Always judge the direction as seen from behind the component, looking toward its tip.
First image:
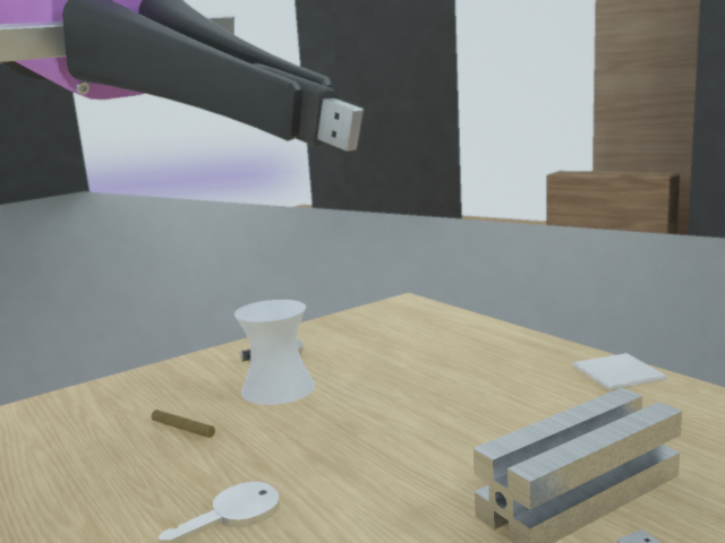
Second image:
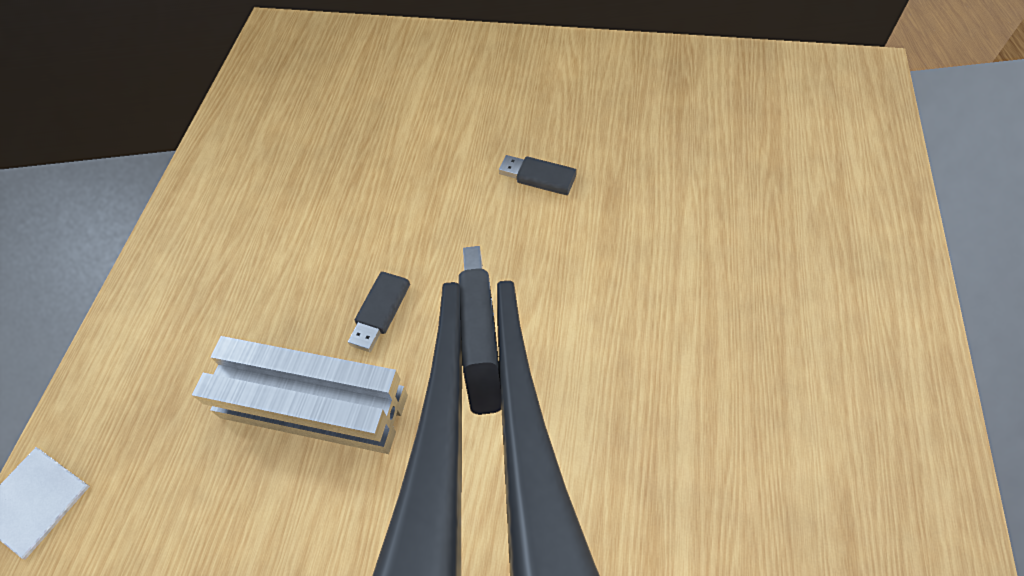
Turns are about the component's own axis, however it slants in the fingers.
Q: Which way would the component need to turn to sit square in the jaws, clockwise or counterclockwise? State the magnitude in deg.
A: Clockwise, 5°
